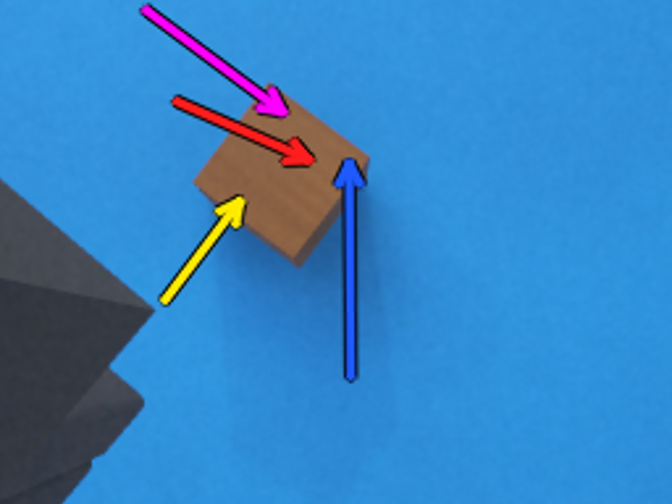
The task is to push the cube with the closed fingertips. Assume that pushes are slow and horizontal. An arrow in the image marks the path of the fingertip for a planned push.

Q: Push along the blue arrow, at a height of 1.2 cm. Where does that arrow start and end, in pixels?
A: From (350, 376) to (349, 163)

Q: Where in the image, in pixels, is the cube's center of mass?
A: (284, 180)

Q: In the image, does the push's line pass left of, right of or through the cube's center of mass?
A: Right of it

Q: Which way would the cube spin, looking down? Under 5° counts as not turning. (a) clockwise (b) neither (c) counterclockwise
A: c
